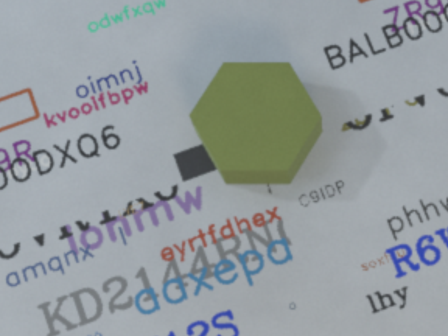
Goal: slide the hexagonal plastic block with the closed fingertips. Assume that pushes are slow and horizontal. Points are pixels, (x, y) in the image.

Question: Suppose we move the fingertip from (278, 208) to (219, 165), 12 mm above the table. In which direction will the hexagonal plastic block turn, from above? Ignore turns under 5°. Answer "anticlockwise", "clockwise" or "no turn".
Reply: clockwise
